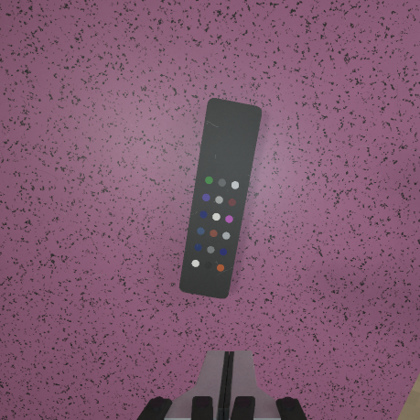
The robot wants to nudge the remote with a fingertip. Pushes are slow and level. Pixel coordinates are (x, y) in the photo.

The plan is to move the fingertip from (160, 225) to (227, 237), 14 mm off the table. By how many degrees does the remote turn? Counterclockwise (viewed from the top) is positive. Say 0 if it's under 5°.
29
